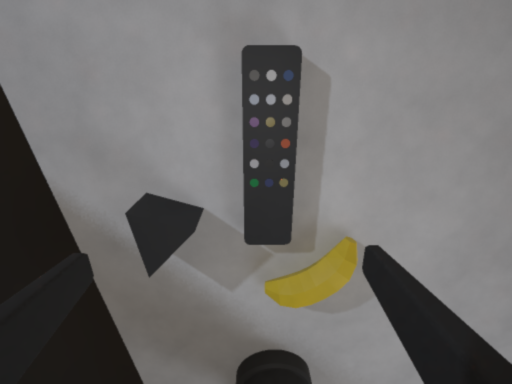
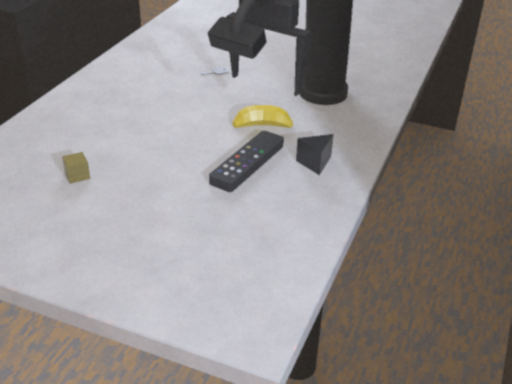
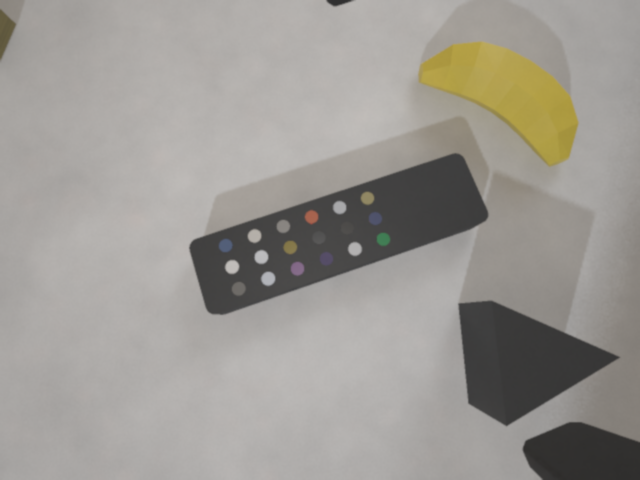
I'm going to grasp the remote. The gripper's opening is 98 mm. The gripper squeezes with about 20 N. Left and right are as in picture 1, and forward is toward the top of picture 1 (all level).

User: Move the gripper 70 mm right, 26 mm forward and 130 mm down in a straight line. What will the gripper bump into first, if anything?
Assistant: The remote
